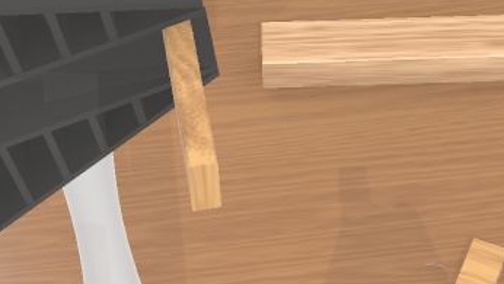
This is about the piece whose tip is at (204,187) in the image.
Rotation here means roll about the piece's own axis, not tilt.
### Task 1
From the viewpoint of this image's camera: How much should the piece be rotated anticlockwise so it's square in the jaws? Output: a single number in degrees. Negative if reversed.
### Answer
6
